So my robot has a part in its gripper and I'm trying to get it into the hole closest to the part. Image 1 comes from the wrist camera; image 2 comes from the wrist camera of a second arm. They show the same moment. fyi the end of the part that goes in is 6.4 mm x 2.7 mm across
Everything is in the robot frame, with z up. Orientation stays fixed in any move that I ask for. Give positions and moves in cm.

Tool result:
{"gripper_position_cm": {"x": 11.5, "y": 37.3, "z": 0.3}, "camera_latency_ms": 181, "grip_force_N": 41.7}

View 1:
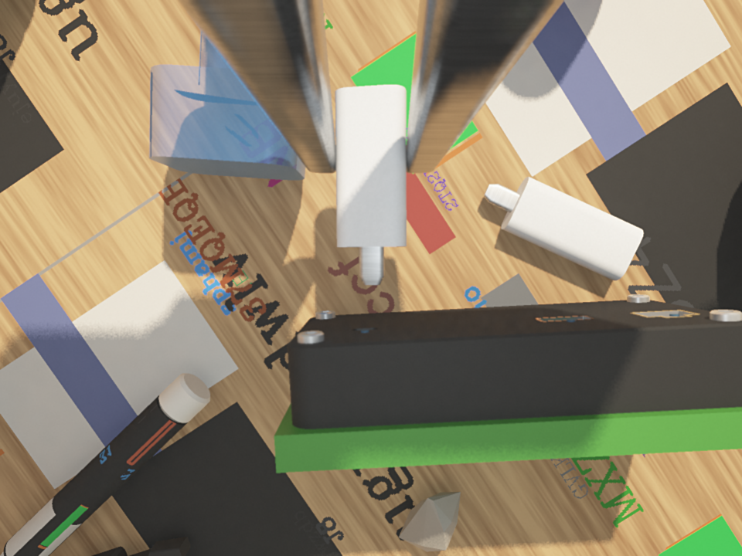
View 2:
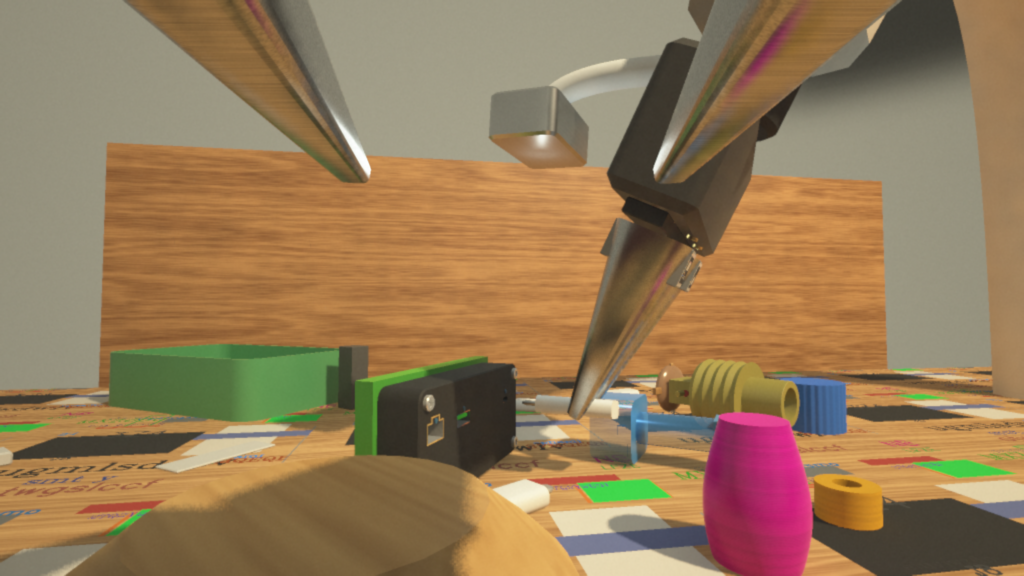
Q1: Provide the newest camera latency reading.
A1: 181 ms
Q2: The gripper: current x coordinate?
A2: 11.5 cm
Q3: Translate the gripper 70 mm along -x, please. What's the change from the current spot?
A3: {"x": -7.0, "y": 0.0, "z": 0.0}
